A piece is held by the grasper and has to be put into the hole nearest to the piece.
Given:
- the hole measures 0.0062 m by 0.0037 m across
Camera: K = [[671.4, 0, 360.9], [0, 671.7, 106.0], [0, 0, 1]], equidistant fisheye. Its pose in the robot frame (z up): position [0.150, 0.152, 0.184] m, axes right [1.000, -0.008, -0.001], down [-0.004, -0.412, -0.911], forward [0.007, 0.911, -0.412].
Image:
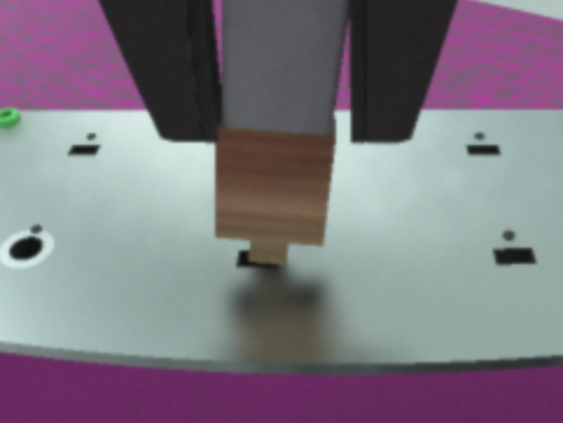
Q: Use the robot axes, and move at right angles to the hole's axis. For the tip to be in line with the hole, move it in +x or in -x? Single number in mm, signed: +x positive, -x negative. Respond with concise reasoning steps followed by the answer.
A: Move right ≈ -1.6 mm, along [0.98, 0.18, 0.01]
Move away from the camera ≈ 1.2 mm, along [-0.18, 0.98, 0.08]
x: -1.6 × 0.98 + 1.2 × -0.18 = -1.8 mm
Answer: -1.8
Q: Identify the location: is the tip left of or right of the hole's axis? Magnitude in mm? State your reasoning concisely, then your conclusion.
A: Tip at (268, 256), hole at (257, 258)
Gap along the axis ≈ 1.3 mm
Pushed straight in, it lands at (269, 263)
Its miss has a component of 10.8 px right
Scale that way ≈ 6.81 px/mm
Offset = 10.8 / 6.81 = 1.6 mm
Answer: Right, 1.6 mm
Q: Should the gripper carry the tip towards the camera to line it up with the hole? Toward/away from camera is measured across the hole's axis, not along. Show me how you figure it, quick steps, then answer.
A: Tip at (268, 256), hole at (257, 258)
Gap along the axis ≈ 1.3 mm
Pushed straight in, it lands at (269, 263)
Its miss has a component of 5.6 px towards the camera
Scale that way ≈ 4.51 px/mm
Offset = 5.6 / 4.51 = 1.2 mm
Answer: No
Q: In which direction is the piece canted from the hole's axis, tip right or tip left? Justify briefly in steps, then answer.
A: Tip at (268, 256)
30 mm back along its center line: (281, 69)
If it were straight, that would be at (250, 68)
The difference has a component of 30.3 px right
At about 8.28 px/mm, that's 30.3 / 8.28 = 3.7 mm
Its tail end leans asin(3.7 / 30) = 7° that way, so its tip points left
Answer: Left
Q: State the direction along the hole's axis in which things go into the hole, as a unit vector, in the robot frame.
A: [0.00, 0.08, -1.00]
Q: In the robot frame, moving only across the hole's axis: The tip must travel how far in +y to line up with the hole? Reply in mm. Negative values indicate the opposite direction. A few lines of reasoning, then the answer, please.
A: Move right ≈ -1.6 mm, along [0.98, 0.18, 0.01]
Move away from the camera ≈ 1.2 mm, along [-0.18, 0.98, 0.08]
y: -1.6 × 0.18 + 1.2 × 0.98 = 0.9 mm
Answer: 0.9
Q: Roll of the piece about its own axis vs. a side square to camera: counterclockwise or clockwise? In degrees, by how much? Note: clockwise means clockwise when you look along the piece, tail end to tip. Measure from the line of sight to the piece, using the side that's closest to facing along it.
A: Clockwise, 1°
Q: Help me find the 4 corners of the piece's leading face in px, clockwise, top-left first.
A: (250, 248), (287, 251), (286, 265), (249, 262)
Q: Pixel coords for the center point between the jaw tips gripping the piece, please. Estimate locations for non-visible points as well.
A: (285, 134)
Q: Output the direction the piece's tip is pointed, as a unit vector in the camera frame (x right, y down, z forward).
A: [-0.12, 0.87, 0.48]
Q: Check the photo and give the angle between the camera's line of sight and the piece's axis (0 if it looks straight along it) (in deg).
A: 48°
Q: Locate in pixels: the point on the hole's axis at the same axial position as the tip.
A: (257, 252)
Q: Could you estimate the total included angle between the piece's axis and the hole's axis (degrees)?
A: 7°
